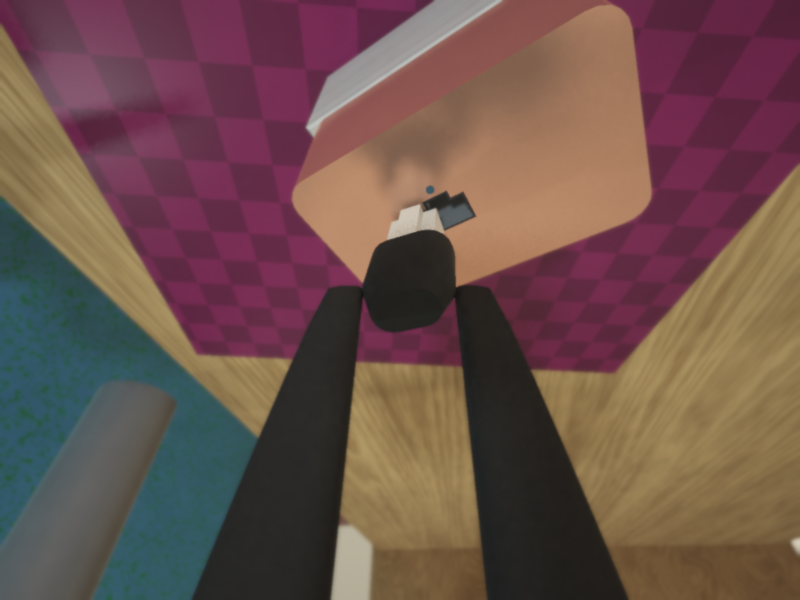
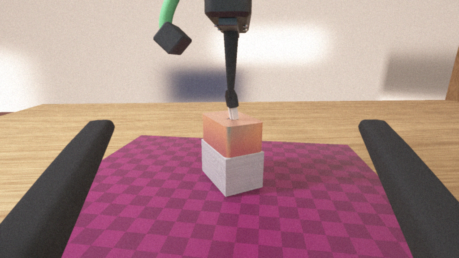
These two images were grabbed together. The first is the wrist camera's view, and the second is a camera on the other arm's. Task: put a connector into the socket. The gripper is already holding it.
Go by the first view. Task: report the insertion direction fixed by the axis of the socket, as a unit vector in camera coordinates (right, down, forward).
[0.02, -0.73, 0.68]
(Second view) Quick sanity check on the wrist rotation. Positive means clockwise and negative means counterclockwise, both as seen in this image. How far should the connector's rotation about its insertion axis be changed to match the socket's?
-9°
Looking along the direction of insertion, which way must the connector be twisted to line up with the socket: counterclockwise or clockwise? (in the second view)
counterclockwise
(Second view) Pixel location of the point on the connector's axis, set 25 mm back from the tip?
[231, 97]
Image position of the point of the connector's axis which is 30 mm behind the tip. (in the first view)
[406, 299]
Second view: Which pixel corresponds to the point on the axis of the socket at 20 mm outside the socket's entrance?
[233, 102]
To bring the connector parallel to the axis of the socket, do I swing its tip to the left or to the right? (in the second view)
left
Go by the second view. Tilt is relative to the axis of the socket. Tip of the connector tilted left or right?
Right
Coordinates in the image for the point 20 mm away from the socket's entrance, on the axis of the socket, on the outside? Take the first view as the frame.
[451, 270]
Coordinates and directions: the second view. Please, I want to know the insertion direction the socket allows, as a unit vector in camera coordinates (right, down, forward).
[-0.01, 0.96, 0.28]
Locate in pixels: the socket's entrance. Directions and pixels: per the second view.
[233, 118]
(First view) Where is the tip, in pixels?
[418, 226]
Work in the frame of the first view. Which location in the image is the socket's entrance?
[445, 215]
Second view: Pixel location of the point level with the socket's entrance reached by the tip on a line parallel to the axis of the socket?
[234, 119]
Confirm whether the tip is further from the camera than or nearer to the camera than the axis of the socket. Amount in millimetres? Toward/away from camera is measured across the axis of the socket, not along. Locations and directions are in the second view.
nearer, 6.9 mm
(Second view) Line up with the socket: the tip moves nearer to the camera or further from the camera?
further
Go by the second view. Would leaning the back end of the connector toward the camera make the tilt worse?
Yes
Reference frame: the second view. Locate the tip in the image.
[234, 118]
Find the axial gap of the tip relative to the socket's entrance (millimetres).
2.0 mm
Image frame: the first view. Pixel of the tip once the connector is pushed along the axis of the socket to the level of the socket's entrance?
[418, 221]
